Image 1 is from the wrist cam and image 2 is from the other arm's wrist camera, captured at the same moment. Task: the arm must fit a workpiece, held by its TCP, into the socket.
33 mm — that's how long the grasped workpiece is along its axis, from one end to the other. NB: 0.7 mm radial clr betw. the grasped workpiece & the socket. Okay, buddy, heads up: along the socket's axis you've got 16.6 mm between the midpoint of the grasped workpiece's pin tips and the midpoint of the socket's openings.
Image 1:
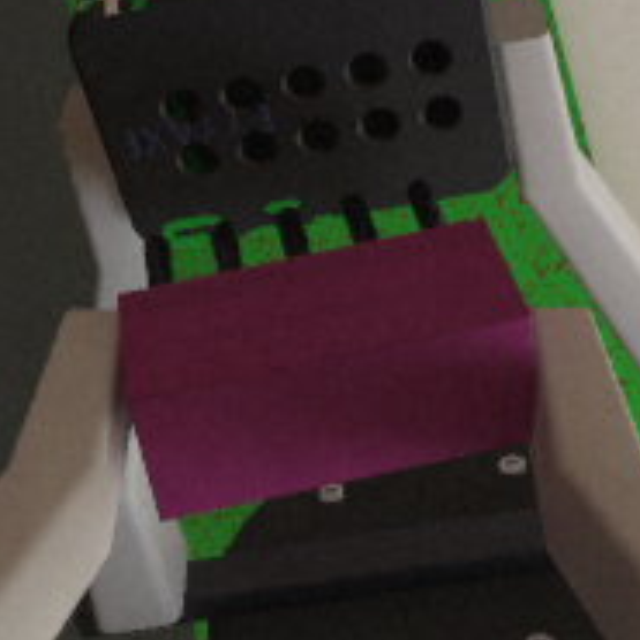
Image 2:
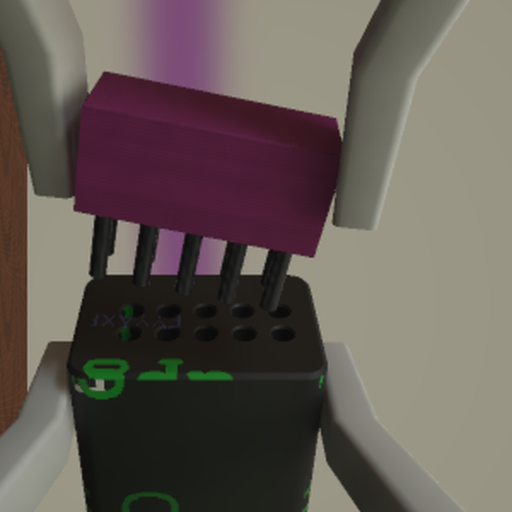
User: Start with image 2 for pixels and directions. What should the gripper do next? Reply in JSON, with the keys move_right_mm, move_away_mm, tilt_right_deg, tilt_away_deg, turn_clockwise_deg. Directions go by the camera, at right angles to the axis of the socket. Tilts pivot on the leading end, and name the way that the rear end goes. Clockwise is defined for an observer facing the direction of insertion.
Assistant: {"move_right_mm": 4.1, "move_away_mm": 8.6, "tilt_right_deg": -10, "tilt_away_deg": 0, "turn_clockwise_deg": -5}

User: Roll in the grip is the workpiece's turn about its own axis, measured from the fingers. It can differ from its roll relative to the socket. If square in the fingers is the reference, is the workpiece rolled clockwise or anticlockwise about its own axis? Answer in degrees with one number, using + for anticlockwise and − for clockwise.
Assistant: 8

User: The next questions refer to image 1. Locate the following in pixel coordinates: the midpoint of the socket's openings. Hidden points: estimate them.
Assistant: (311, 110)

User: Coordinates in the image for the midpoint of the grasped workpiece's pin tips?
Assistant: (293, 245)

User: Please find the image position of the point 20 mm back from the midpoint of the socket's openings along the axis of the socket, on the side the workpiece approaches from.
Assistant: (309, 197)

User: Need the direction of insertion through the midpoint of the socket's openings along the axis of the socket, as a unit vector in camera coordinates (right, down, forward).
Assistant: [0.00, -0.58, 0.82]

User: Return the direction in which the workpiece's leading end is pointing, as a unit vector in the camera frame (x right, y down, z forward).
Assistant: [-0.16, -0.55, 0.82]

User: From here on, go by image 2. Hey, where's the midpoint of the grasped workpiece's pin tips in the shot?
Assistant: (185, 278)

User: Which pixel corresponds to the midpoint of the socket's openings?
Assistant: (205, 321)

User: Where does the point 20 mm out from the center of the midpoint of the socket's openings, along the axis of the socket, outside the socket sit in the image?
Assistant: (206, 240)

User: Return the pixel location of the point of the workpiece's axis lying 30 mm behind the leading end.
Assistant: (214, 129)

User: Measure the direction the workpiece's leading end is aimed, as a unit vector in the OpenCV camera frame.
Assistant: [-0.17, 0.80, 0.57]

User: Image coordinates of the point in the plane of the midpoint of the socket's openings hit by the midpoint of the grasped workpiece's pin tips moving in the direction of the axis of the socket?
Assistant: (185, 346)

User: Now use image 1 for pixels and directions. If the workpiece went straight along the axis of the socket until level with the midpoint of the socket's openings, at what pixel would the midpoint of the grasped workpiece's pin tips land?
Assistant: (295, 172)

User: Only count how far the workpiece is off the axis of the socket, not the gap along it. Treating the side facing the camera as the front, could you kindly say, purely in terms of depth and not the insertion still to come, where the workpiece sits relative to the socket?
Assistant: Behind it

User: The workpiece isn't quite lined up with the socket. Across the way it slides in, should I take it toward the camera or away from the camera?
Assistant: toward
